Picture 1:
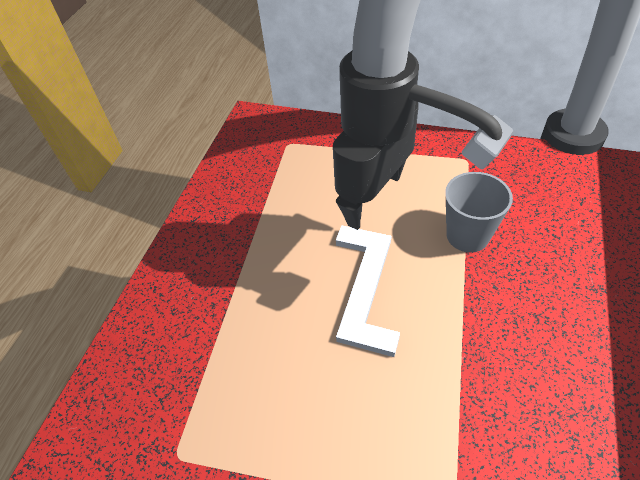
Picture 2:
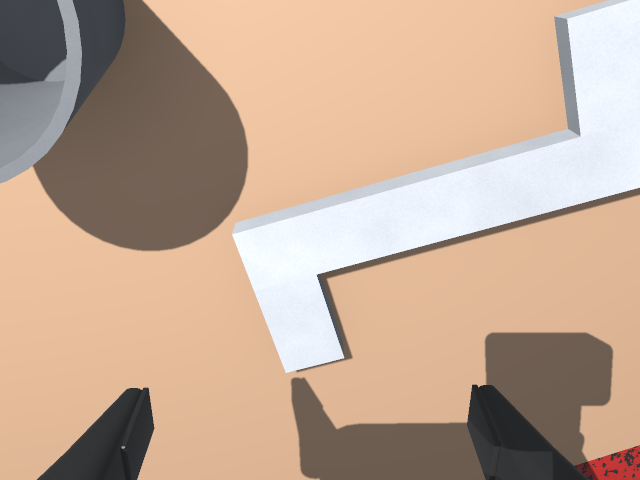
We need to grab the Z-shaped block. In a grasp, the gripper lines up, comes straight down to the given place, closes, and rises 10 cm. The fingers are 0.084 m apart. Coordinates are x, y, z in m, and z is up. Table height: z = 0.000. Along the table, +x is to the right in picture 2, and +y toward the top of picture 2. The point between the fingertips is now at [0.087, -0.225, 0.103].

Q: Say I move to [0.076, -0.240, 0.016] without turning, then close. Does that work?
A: No
